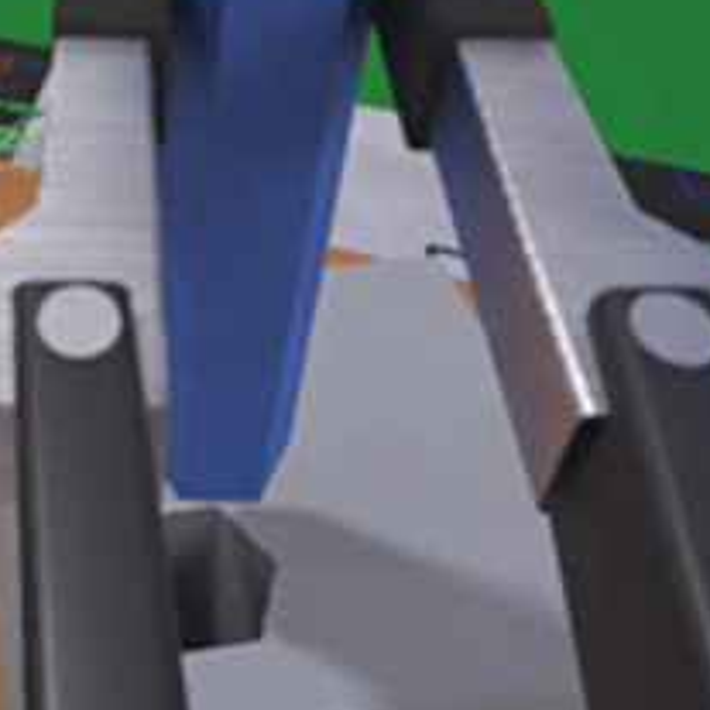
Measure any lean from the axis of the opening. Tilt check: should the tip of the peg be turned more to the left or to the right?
left
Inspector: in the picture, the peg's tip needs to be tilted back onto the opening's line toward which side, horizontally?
Left
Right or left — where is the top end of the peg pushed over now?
It is pushed over to the left.
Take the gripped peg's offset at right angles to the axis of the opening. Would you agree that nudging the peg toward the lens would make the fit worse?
No
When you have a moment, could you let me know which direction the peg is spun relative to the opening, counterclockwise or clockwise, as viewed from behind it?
Clockwise
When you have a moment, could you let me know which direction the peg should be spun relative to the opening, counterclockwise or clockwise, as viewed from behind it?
Counterclockwise
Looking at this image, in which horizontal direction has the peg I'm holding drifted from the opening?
To the left.
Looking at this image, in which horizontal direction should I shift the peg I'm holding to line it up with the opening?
To the right.
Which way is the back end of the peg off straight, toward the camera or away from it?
Toward the camera, by 8°.
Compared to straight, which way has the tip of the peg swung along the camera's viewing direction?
Away from the camera
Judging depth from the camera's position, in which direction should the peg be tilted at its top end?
Away from the camera's position
